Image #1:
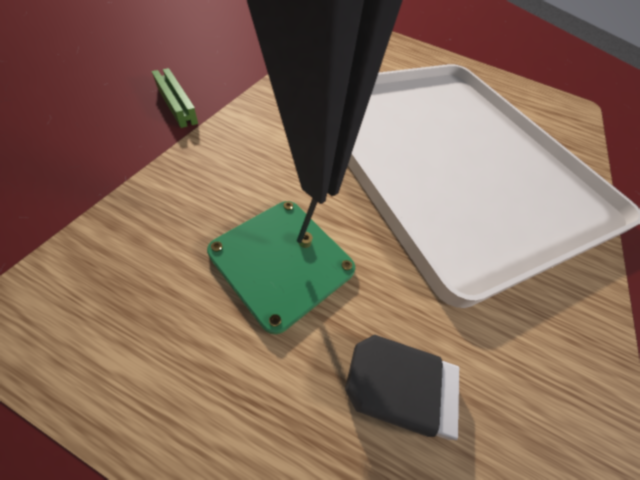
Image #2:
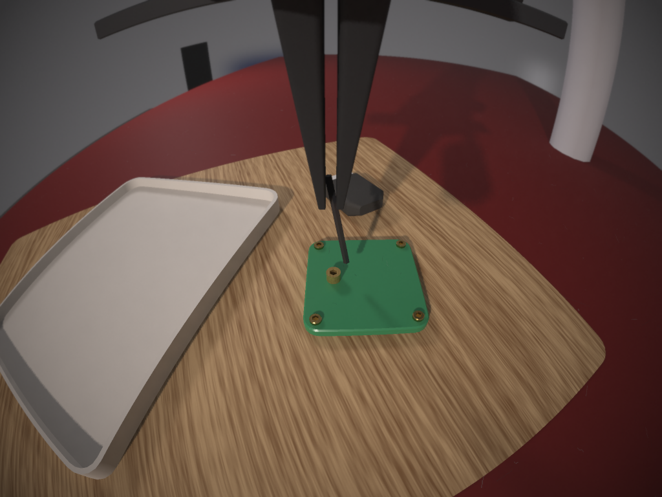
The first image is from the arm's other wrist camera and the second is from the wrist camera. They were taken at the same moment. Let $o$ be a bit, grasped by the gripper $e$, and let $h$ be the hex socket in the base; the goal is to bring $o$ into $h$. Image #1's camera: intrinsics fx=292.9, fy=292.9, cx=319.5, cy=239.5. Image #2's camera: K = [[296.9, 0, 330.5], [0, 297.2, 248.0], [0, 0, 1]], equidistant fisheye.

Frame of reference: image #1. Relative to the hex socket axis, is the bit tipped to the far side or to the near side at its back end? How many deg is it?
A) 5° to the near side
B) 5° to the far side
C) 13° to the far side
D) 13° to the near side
B

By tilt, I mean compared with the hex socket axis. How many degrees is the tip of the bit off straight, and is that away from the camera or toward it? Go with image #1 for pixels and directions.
5°, toward the camera

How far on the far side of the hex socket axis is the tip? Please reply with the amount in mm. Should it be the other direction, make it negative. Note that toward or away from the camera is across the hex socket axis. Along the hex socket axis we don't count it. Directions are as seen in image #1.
-5.7

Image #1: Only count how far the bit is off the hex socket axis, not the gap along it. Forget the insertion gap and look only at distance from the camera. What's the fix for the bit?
Move it away from the camera.

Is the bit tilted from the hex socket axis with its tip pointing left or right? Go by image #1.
Left

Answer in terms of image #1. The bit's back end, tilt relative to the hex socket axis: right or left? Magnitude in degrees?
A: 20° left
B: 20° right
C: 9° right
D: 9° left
C

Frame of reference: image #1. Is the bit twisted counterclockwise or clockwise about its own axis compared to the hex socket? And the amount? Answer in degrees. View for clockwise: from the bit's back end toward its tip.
Can't tell exactly from this view: somewhere between 12° clockwise and 28° counterclockwise. A closer look or another angle would help.
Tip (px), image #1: (299, 241)
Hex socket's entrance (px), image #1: (305, 237)
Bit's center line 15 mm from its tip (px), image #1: (306, 221)
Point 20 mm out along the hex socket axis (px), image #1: (309, 212)
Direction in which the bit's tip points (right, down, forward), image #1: [-0.28, 0.59, 0.76]
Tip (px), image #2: (346, 262)
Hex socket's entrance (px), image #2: (333, 272)
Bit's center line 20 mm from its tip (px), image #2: (339, 226)
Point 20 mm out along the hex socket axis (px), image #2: (332, 239)
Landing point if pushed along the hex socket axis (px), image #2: (346, 268)
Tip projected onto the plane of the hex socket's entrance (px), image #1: (298, 246)

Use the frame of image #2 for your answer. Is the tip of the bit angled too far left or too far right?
Too far right

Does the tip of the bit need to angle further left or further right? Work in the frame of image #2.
Further left
